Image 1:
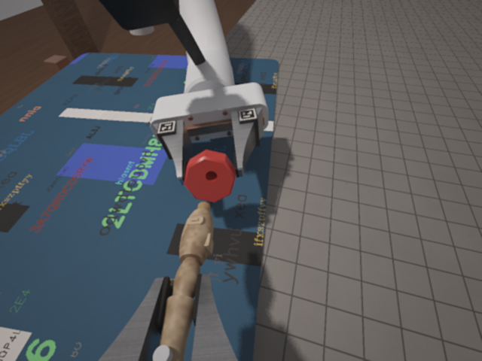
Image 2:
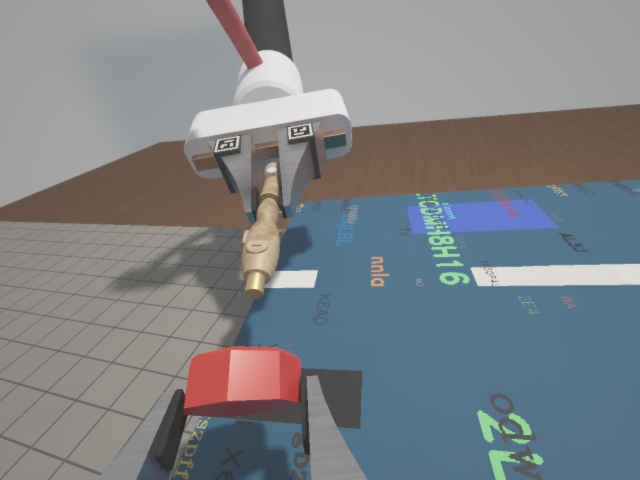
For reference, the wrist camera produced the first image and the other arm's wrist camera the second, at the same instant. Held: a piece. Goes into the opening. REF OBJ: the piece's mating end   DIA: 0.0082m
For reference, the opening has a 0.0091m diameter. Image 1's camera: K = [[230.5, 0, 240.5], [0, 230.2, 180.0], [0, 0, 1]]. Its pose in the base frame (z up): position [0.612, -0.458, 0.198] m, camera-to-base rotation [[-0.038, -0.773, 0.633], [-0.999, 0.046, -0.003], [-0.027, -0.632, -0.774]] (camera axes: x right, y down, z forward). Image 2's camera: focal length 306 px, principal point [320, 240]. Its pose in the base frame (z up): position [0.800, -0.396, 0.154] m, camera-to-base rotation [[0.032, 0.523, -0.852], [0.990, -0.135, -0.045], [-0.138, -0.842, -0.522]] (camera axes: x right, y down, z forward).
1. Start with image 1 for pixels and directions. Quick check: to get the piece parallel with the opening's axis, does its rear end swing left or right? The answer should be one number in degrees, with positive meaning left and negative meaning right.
-0.5
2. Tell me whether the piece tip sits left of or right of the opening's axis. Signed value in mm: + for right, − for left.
-0.6
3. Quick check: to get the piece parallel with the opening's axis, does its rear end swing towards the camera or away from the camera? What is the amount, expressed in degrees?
10.6° towards
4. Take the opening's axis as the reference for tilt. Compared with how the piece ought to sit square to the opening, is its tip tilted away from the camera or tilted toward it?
Toward it
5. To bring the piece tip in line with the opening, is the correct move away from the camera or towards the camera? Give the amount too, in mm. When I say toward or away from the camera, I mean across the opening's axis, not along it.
8.7 mm towards
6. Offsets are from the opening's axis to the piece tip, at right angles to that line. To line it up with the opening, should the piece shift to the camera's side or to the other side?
the camera's side
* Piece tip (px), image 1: [204, 206]
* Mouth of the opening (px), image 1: [211, 176]
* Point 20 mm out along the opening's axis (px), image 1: [208, 189]
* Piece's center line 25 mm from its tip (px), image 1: [197, 235]
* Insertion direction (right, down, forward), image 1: [-0.02, -0.45, 0.89]
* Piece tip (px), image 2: [253, 294]
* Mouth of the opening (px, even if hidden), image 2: [236, 358]
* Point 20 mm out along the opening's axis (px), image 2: [239, 306]
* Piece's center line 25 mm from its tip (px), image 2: [261, 251]
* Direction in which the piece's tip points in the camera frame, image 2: [0.00, 0.72, -0.70]
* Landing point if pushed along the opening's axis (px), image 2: [251, 362]
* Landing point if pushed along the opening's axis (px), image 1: [208, 186]
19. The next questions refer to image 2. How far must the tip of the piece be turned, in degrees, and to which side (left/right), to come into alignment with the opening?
6.5 degrees, right
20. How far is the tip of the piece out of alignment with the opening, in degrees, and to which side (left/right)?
6.5 degrees, left
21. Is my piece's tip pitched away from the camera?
No.
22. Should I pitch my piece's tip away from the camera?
Yes.
